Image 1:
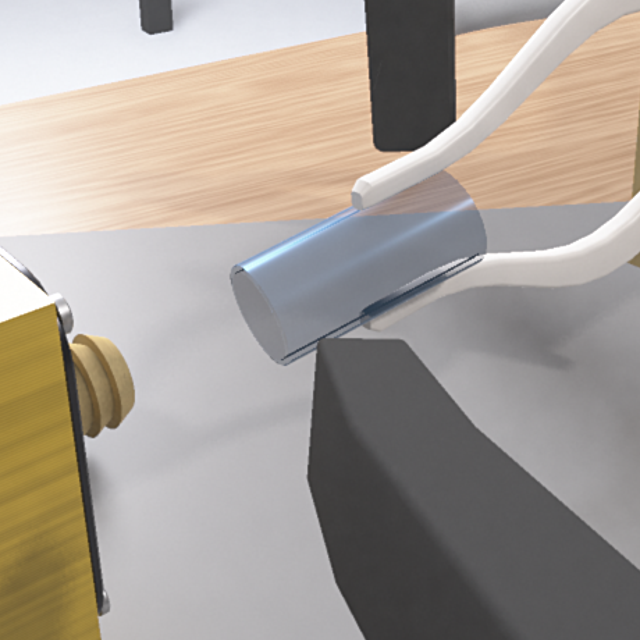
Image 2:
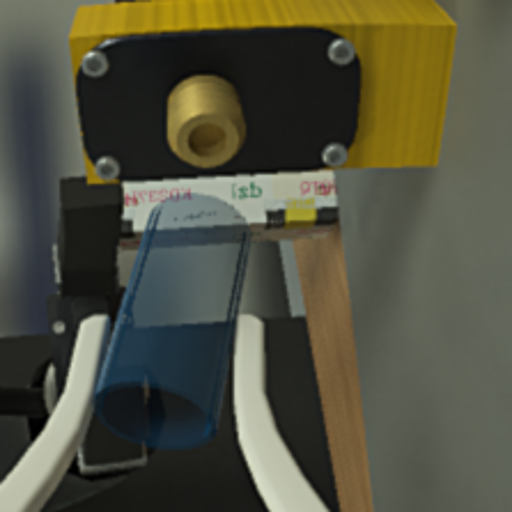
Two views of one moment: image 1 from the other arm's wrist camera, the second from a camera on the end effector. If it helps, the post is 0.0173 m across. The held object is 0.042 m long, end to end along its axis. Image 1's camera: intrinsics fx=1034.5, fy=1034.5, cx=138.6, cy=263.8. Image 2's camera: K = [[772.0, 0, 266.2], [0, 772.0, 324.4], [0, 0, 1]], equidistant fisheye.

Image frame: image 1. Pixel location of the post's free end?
[114, 374]

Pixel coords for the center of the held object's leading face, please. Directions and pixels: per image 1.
[258, 316]

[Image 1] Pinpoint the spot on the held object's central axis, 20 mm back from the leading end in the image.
[352, 267]

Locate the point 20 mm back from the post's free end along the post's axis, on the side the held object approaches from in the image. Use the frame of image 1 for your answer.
[209, 335]

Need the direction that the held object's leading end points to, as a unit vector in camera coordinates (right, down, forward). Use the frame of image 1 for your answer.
[-0.88, 0.44, -0.19]

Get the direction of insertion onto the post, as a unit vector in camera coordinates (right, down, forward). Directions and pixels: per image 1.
[-0.85, 0.31, -0.43]

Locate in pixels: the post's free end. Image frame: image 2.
[207, 140]

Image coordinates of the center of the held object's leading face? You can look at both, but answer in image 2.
[199, 231]

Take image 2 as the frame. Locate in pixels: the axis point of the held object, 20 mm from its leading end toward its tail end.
[179, 311]

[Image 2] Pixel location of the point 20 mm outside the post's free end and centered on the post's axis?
[212, 189]

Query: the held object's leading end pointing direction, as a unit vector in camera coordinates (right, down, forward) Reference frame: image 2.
[0.12, -0.78, 0.62]

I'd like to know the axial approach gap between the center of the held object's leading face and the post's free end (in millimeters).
28

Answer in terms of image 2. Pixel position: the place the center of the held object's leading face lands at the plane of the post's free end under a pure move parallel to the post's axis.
[194, 159]

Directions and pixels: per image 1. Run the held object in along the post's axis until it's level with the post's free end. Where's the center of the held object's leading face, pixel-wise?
[126, 370]

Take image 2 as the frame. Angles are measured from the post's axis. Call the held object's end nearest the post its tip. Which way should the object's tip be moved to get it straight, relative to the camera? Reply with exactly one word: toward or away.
away

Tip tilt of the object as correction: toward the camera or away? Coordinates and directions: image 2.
As correction, the tip should be tilted 9° away from the camera.

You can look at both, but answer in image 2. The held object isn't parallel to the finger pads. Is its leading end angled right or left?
right

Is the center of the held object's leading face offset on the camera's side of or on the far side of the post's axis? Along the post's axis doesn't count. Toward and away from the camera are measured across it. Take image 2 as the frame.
far side
